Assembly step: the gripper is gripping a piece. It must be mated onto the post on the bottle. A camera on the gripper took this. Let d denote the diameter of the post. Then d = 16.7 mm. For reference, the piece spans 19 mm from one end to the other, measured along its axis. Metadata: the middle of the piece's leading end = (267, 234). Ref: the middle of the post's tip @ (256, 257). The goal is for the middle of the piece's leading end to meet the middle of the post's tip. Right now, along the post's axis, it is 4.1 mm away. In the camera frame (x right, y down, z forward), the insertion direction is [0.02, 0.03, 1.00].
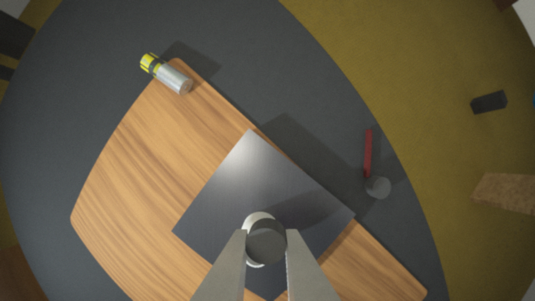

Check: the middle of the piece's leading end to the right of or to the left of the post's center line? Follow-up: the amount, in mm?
5.5 mm right

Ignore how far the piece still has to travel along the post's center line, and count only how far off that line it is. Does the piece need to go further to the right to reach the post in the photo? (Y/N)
N

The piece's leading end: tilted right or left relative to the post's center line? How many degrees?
2° right

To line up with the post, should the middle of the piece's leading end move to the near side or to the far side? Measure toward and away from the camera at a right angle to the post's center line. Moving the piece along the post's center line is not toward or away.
Far side

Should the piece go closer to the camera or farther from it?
Farther
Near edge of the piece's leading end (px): (269, 217)
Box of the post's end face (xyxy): [243, 246, 268, 267]
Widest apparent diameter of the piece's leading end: 36 px
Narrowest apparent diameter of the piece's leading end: 32 px
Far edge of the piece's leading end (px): (265, 250)
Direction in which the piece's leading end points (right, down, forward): [0.06, 0.02, 1.00]
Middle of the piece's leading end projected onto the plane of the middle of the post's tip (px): (267, 232)
